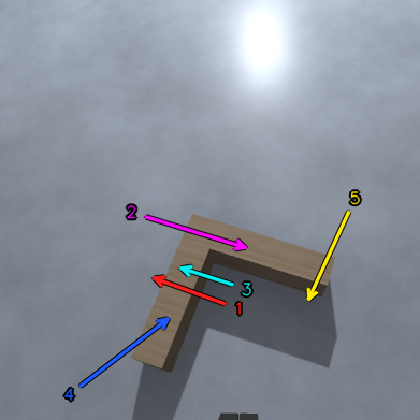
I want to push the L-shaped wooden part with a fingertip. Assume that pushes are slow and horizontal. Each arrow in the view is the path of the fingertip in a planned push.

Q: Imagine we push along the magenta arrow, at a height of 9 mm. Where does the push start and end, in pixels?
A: From [146, 216] to [244, 247]

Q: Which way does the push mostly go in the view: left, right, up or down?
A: right

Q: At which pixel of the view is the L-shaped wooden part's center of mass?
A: [222, 277]

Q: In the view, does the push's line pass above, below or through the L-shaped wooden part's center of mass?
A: Above it

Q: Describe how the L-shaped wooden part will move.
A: It slides, and turns clockwise by about 30° (seen from above).
